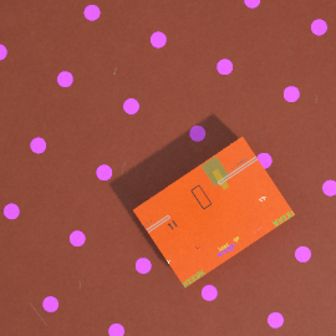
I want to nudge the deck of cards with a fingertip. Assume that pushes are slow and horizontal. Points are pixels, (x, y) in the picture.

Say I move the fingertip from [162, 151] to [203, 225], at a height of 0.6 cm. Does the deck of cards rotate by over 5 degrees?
Yes.
